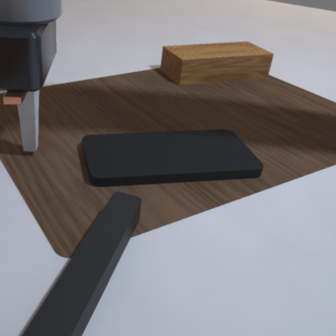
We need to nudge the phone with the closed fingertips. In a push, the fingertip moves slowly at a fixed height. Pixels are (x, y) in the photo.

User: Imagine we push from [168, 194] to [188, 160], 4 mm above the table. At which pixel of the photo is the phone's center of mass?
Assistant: [168, 155]

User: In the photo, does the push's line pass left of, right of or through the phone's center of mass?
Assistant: Right of it

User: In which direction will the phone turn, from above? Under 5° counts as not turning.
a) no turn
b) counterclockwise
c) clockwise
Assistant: b
